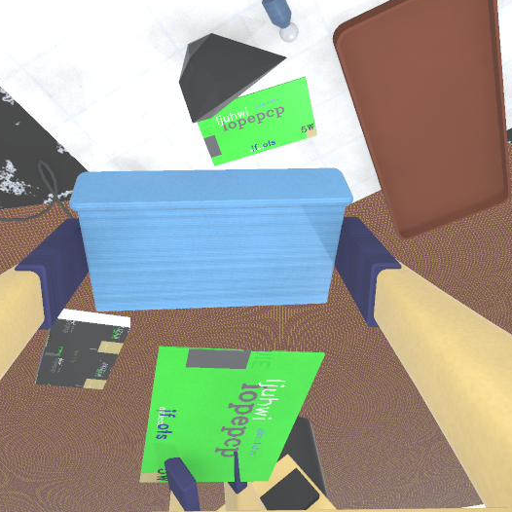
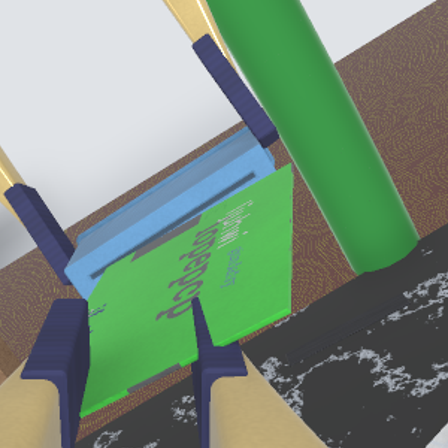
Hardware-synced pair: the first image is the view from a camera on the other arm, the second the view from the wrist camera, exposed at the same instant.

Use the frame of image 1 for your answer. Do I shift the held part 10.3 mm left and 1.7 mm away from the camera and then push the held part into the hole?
No. Swing the held part's back end 8.5 degrees right, pivoting on its tip. Then make that move, and slide it straight in.

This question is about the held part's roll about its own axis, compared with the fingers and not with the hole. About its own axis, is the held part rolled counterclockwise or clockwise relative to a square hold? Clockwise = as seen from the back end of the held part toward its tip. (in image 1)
Counterclockwise
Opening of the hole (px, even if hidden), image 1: (212, 292)
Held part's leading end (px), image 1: (244, 350)
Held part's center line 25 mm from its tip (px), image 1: (230, 395)
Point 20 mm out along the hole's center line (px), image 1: (212, 337)
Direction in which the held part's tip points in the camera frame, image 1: [0.18, -0.79, -0.59]
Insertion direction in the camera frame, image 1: [0.03, -0.80, -0.60]
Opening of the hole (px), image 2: (170, 227)
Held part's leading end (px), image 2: (196, 218)
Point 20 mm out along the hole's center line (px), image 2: (168, 245)
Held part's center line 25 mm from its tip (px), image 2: (182, 252)
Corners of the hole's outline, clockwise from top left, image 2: (91, 274), (250, 173), (253, 178), (94, 279)
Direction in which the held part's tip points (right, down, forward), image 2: [0.14, -0.41, 0.90]
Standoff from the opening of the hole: 23.5 mm
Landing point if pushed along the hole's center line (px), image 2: (195, 200)
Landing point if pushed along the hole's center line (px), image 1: (247, 298)

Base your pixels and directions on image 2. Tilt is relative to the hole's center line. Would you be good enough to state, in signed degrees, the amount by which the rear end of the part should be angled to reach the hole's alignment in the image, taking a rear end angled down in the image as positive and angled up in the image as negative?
-5.2°

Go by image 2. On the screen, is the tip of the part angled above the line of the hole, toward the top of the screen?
Yes
